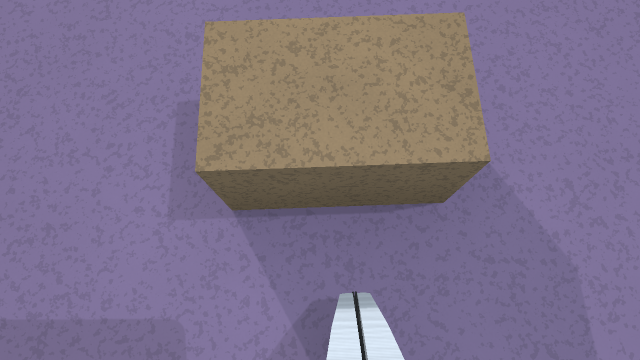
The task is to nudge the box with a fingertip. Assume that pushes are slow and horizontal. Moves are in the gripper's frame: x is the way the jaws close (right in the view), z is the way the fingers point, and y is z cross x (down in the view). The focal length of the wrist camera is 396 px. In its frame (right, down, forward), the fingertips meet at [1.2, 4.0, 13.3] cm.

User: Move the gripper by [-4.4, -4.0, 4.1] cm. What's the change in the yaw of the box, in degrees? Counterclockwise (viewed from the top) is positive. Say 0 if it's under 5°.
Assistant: -24
